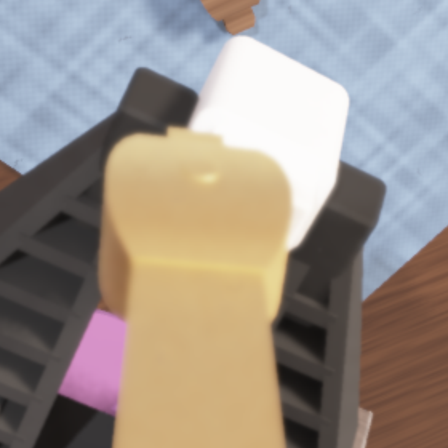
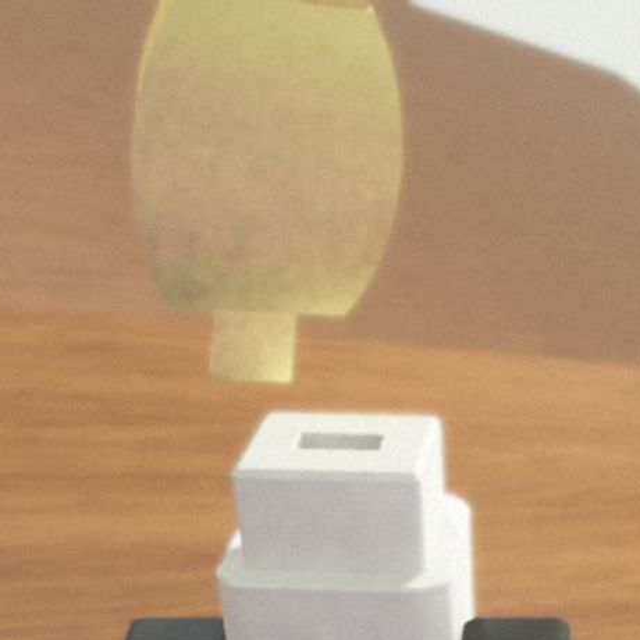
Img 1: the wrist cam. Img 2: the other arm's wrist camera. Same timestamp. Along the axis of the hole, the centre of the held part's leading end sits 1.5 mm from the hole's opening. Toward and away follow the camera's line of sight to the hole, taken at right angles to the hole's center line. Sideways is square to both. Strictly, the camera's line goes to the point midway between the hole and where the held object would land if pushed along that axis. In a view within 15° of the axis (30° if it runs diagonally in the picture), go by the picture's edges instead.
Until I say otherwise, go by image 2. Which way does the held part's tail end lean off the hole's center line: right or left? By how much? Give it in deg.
right, 9 degrees
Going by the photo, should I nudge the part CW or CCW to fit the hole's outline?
Nudge it 18° CW.
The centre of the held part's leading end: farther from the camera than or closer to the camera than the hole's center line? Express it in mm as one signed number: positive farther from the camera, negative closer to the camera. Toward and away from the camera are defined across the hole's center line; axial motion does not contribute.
7.2
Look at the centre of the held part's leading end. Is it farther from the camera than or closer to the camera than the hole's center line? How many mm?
farther, 7.2 mm
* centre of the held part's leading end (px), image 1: (195, 138)
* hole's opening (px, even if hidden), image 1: (240, 215)
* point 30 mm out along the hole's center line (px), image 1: (184, 412)
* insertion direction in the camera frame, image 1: [0.01, -0.56, 0.83]
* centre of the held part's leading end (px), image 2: (250, 374)
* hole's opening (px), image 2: (338, 441)
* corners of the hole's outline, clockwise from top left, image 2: (300, 432), (384, 434), (378, 450), (292, 448)
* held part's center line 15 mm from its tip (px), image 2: (266, 135)
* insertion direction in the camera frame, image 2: [-0.01, 0.90, 0.44]
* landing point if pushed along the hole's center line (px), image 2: (253, 396)
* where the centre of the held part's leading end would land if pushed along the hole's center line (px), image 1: (198, 131)
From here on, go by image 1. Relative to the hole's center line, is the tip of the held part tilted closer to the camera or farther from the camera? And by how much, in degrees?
closer, 1 degree
